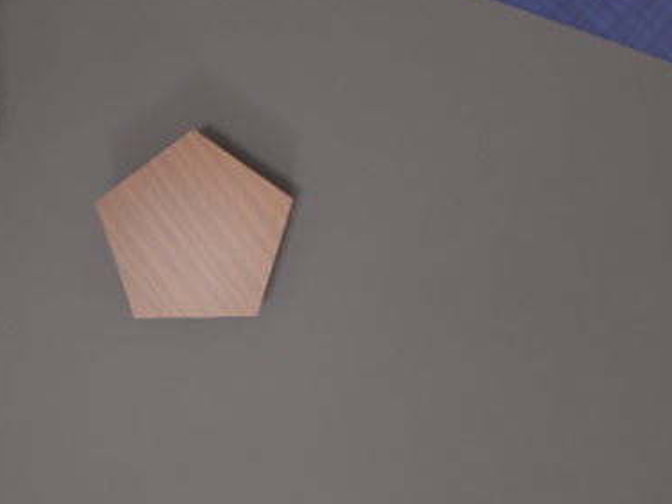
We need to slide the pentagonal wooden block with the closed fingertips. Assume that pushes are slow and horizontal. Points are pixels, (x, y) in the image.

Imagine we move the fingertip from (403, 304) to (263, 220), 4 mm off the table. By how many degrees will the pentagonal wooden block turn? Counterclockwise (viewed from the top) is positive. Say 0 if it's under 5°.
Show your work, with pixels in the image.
In the image, it goes mostly left.
The center of mass is at (198, 230).
The push's line passes above the center of mass.
Pushing left, above the center of mass, turns it counterclockwise.
Answer: 22
